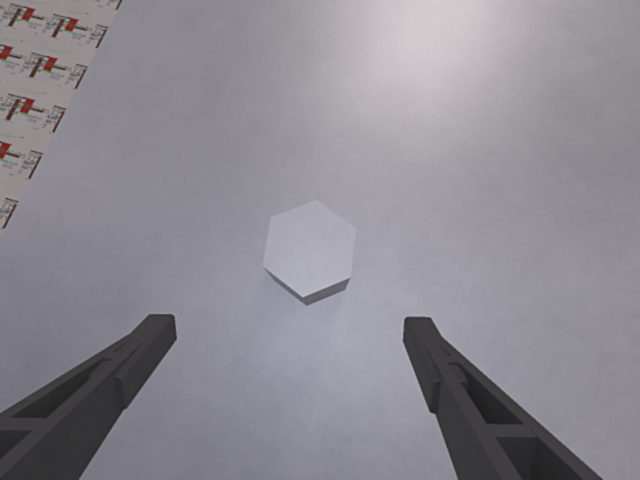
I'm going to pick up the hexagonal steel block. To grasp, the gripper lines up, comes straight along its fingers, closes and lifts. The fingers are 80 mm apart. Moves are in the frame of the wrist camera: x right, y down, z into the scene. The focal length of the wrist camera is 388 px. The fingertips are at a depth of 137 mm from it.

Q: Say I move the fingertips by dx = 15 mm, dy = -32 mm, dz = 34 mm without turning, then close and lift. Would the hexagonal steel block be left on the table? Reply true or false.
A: false
